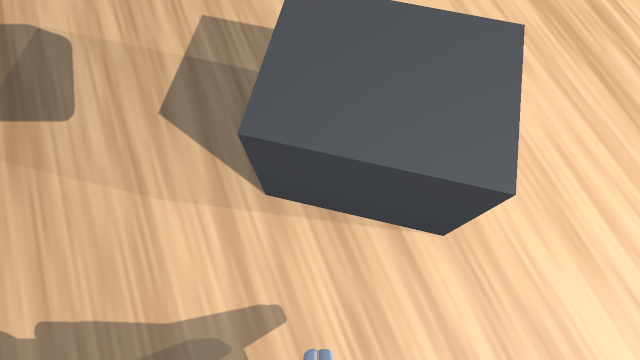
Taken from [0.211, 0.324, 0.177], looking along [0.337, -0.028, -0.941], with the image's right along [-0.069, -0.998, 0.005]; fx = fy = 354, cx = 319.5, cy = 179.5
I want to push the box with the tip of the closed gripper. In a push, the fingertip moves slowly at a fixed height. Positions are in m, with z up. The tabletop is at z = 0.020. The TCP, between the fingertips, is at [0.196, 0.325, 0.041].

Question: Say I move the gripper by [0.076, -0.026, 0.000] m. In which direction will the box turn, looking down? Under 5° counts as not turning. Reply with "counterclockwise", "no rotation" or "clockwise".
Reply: no rotation
